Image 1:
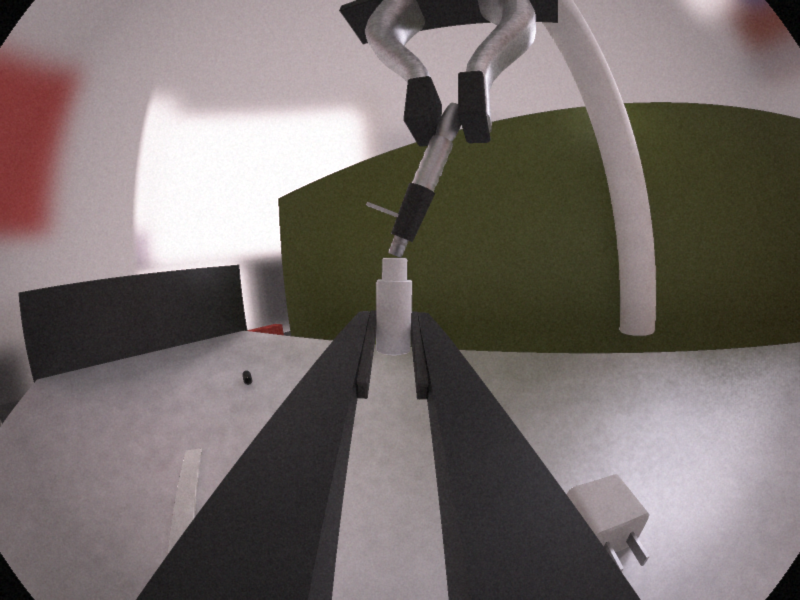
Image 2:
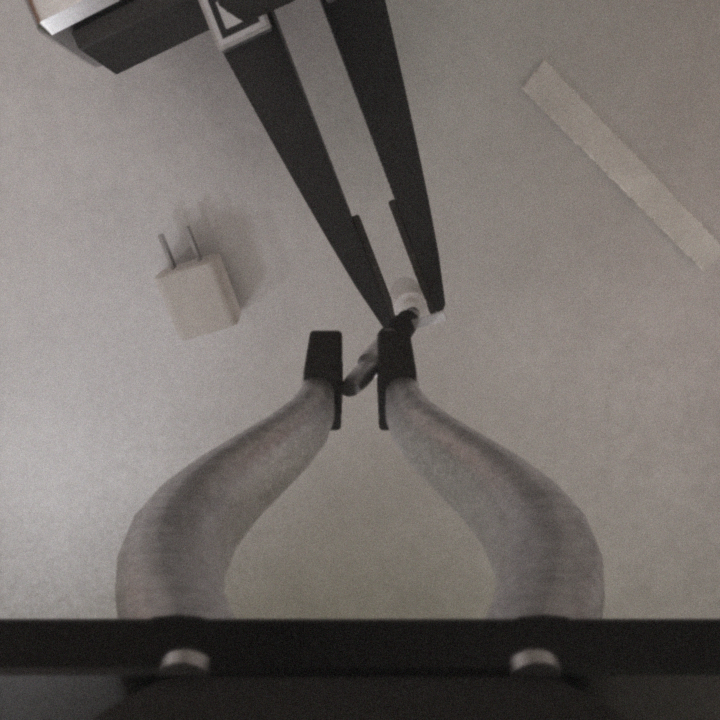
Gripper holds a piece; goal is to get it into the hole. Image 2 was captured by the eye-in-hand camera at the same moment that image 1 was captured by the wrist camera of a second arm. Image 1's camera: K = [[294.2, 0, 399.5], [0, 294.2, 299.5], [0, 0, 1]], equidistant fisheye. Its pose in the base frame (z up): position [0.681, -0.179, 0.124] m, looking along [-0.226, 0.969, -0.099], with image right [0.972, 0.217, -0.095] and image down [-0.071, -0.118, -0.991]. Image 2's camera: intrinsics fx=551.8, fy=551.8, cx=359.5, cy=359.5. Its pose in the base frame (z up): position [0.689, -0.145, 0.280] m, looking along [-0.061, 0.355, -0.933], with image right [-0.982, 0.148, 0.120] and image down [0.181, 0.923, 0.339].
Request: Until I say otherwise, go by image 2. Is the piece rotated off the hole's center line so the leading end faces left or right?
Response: Right
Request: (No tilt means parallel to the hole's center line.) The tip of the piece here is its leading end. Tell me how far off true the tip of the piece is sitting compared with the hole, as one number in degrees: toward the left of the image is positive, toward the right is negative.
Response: -21°
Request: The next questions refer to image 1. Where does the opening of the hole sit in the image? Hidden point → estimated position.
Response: (394, 258)
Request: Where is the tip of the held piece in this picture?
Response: (394, 255)
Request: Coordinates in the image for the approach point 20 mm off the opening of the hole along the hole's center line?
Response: (396, 188)
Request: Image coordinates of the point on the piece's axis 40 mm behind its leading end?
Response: (447, 130)
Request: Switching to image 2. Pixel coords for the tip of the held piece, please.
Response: (412, 315)
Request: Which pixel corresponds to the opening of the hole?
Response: (412, 314)
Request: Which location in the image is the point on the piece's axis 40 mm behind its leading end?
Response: (364, 372)
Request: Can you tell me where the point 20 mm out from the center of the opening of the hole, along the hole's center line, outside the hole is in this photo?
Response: (419, 336)
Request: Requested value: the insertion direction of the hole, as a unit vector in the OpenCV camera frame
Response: [0.00, -0.36, 0.93]
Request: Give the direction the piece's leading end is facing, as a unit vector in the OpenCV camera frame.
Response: [0.36, -0.39, 0.85]
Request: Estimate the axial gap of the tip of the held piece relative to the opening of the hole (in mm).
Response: 1 mm
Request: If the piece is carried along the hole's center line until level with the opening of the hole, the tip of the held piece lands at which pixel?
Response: (412, 314)
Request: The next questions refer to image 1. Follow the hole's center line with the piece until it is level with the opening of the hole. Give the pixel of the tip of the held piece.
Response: (394, 258)
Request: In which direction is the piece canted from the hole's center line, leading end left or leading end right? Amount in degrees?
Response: Left, 21°
